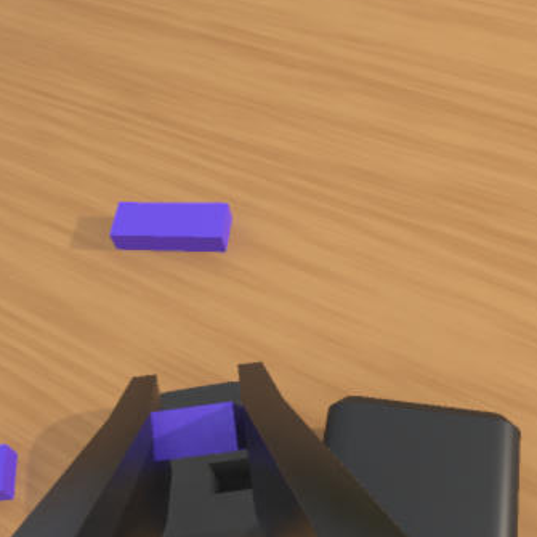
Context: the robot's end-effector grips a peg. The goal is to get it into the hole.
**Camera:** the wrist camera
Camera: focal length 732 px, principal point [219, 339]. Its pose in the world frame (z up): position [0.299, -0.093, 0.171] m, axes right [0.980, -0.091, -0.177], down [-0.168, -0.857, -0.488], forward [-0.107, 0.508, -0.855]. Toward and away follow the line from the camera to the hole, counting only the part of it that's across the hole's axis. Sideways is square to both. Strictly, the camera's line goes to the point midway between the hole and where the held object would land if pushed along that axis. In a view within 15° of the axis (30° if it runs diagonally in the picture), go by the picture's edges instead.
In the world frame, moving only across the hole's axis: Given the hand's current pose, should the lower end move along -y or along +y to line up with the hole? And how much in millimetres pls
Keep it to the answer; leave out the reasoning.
1.1 mm +y

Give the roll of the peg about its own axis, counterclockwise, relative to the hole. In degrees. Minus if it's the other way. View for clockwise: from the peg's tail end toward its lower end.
-1

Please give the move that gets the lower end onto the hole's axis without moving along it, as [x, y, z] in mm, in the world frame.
[-0.9, 1.1, 0.0]

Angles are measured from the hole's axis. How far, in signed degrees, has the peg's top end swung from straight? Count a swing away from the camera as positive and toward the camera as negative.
-21°

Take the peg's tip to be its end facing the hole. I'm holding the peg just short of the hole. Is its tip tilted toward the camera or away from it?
Away from the camera.

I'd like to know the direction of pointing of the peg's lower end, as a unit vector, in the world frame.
[-0.01, 0.37, -0.93]

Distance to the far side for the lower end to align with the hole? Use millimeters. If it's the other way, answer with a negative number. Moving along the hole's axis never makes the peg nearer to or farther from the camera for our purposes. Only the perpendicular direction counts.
+1.3

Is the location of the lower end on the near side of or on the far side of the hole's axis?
near side

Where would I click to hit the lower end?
[220, 434]

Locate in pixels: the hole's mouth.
[236, 474]

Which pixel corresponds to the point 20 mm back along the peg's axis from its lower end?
[206, 432]

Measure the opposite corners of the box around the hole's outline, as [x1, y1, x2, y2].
[208, 455, 266, 494]

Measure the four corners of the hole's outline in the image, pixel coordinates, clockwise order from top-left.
[208, 463], [262, 455], [266, 486], [210, 494]

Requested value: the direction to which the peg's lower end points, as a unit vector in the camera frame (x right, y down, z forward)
[0.12, 0.14, 0.98]

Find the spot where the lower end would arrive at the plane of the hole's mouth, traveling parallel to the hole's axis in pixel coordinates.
[241, 479]

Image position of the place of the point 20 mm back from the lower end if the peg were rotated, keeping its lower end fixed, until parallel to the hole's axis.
[199, 389]
